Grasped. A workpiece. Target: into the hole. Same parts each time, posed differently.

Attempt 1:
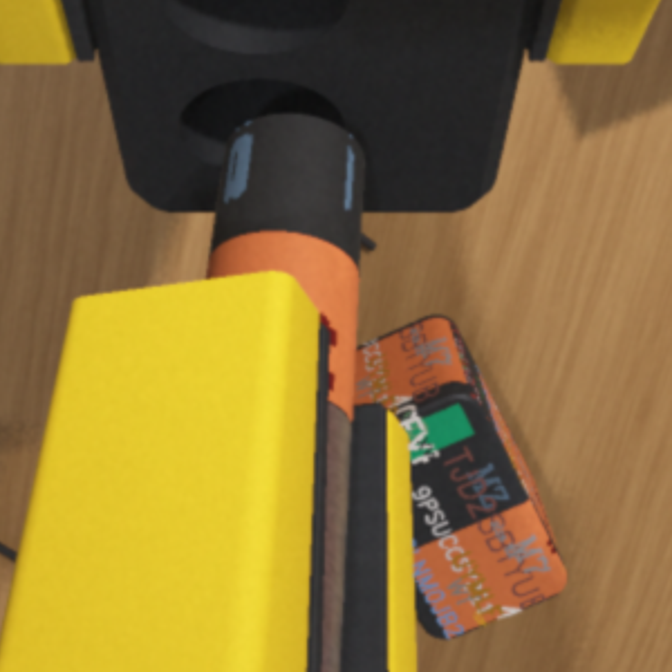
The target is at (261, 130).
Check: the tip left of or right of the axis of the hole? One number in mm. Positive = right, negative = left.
+3.4
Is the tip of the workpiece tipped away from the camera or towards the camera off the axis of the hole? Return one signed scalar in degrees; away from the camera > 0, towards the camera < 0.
+3
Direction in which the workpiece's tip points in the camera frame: [0.07, -0.75, 0.66]

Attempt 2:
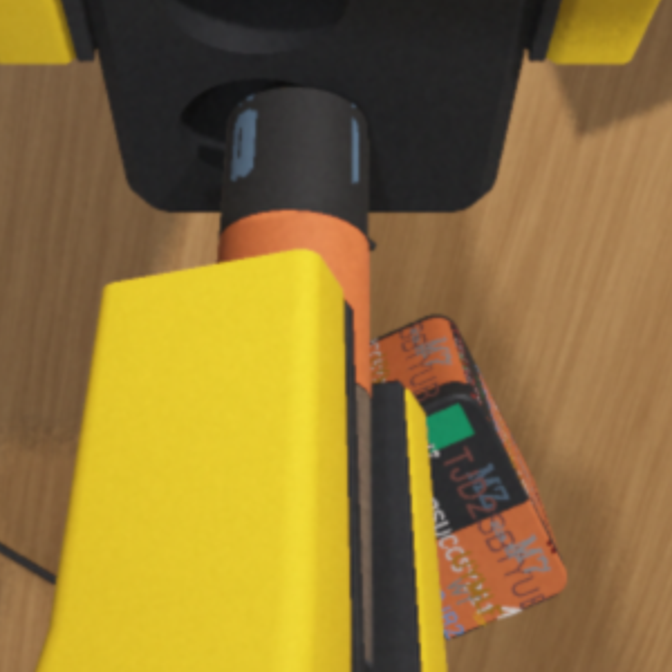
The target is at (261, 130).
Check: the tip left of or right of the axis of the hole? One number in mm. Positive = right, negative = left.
+3.6
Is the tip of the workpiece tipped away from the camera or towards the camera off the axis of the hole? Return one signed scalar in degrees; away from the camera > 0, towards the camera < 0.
-2
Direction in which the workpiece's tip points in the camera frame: [0.02, -0.80, 0.60]

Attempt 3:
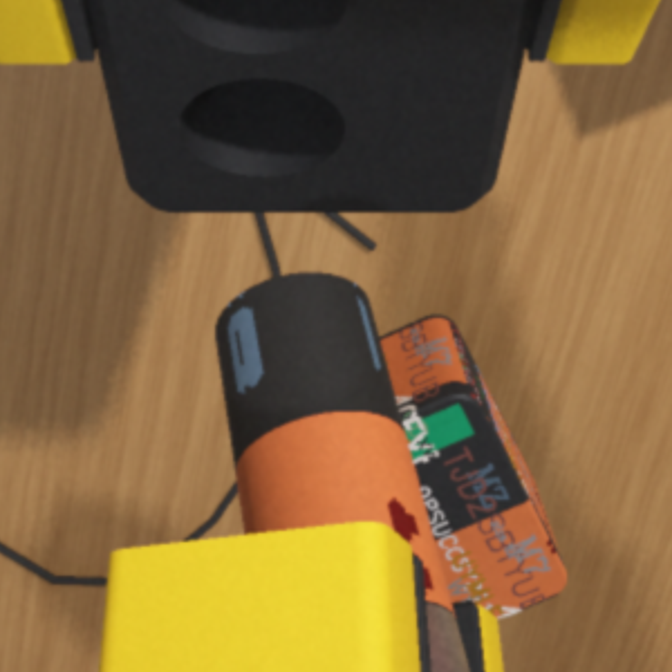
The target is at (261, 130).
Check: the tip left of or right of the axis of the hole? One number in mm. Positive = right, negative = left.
+3.4
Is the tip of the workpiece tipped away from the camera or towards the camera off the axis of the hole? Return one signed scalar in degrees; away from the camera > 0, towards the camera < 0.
+8
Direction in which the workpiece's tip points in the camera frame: [-0.18, -0.67, 0.72]

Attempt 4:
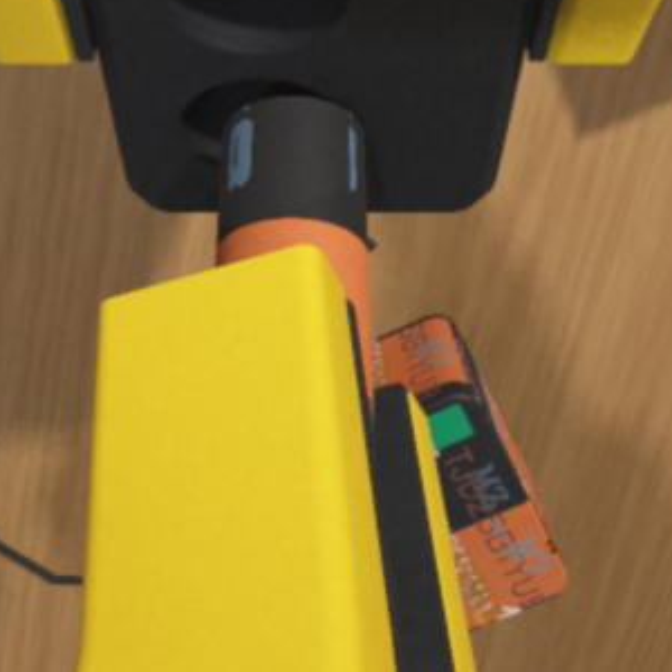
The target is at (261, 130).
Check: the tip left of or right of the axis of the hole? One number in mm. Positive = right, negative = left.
+3.2
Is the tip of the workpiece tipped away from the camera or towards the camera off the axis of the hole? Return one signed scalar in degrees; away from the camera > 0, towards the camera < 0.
0
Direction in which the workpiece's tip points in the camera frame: [0.00, -0.78, 0.63]

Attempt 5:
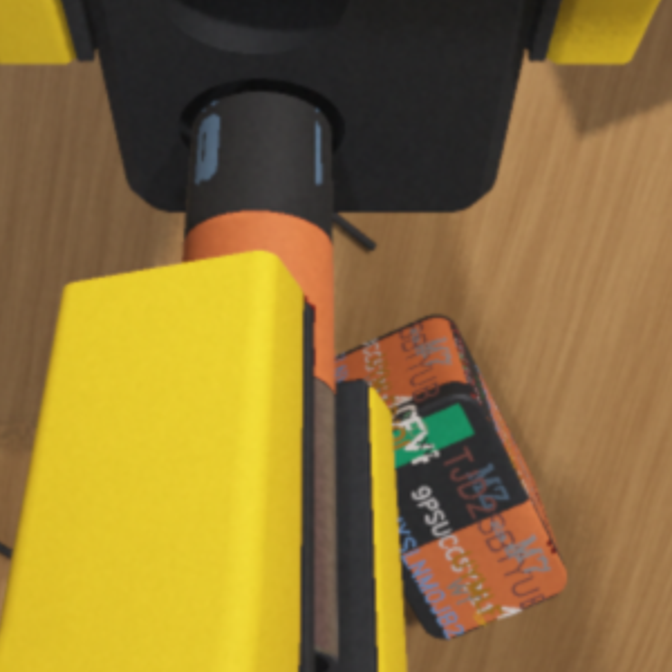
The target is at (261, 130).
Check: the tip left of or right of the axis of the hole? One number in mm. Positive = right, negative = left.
0.0
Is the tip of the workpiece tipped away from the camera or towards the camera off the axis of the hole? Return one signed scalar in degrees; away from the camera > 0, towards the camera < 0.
0
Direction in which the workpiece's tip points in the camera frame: [0.00, -0.78, 0.63]

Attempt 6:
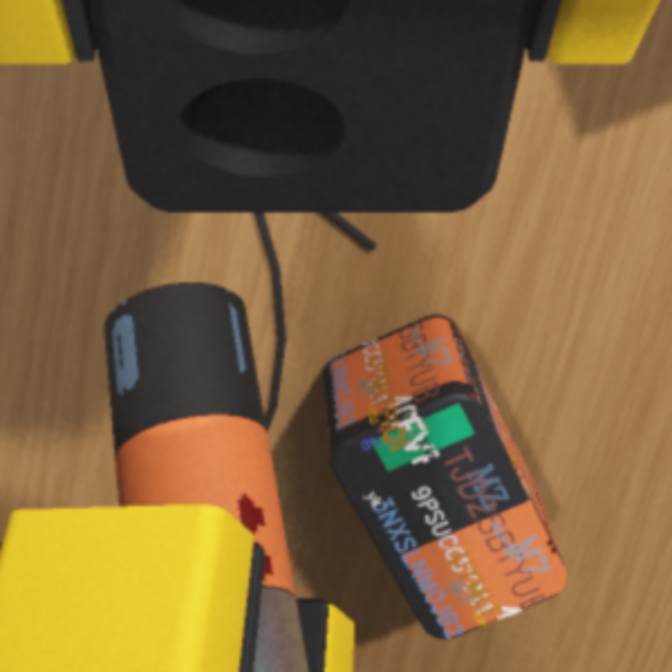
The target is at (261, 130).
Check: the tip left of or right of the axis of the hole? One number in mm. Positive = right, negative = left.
-7.7
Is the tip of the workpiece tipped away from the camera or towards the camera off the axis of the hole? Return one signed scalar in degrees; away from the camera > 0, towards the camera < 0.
+2
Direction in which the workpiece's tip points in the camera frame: [-0.19, -0.75, 0.63]

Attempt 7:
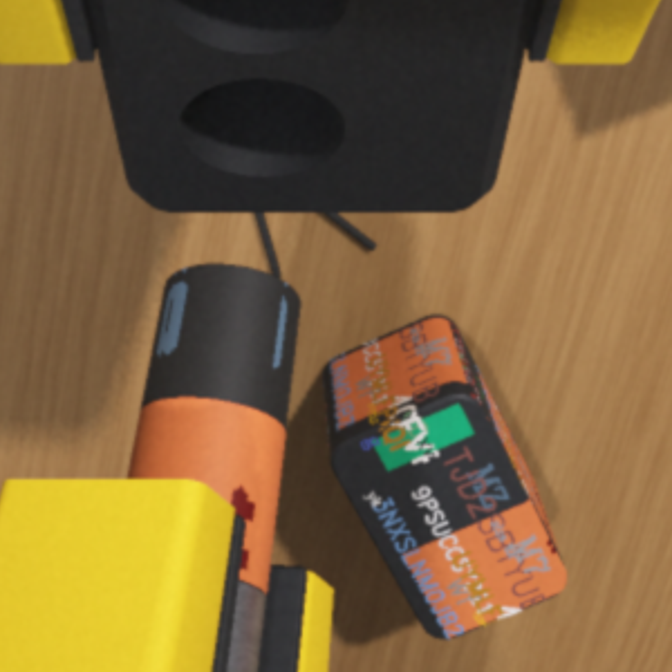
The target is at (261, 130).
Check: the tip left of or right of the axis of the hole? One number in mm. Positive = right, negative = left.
-2.3
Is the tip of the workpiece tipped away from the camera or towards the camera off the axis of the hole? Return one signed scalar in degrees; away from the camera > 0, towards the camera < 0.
-3
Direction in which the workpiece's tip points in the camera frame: [0.10, -0.80, 0.59]

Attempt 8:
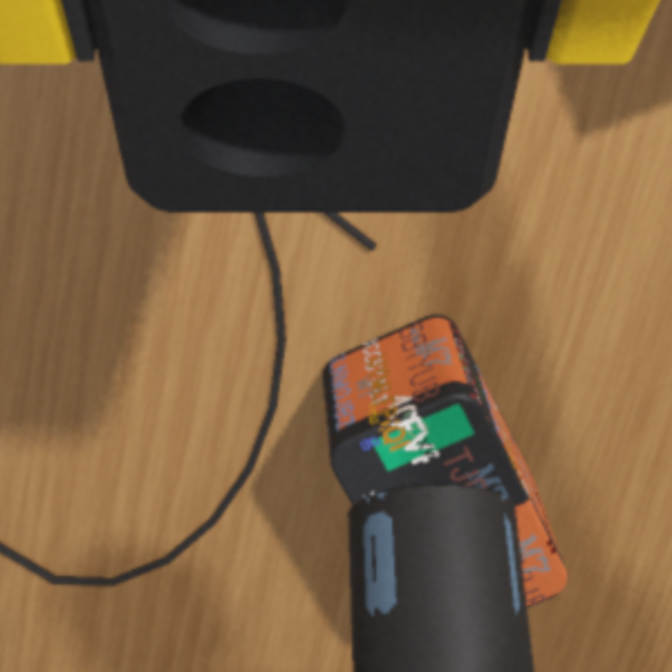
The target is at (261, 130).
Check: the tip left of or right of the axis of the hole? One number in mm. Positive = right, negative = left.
+15.2
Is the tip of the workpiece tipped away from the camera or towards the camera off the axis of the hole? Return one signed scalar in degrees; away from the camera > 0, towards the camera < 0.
-2
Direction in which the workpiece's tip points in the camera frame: [-0.01, -0.80, 0.60]
